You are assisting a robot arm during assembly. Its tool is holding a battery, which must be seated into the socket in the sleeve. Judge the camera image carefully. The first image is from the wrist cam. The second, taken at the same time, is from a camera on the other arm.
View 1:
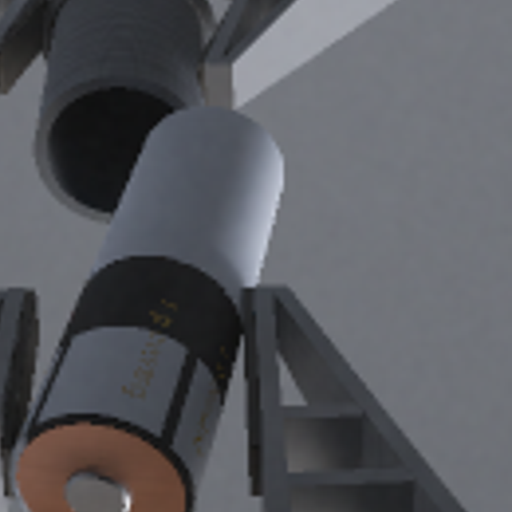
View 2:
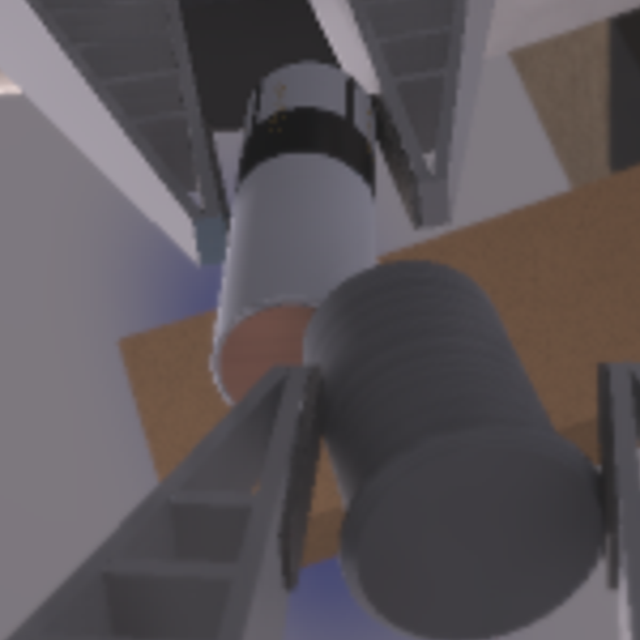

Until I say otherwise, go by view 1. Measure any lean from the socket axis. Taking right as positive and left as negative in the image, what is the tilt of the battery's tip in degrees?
10°
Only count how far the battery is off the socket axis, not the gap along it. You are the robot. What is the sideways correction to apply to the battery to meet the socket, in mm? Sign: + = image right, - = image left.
-9 mm
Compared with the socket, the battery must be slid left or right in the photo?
Left
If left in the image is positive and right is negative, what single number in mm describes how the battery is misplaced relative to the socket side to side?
-9 mm
